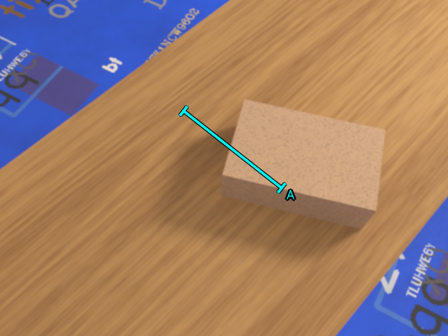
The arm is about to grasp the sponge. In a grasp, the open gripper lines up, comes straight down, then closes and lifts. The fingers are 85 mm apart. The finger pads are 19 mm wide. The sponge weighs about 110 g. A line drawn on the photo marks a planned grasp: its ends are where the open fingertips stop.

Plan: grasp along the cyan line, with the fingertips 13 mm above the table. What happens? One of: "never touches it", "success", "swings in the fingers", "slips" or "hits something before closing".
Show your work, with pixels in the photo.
Open fingertips: (183, 111) and (281, 187)
Way in: a finger hits the sponge at (304, 174).
Answer: hits something before closing
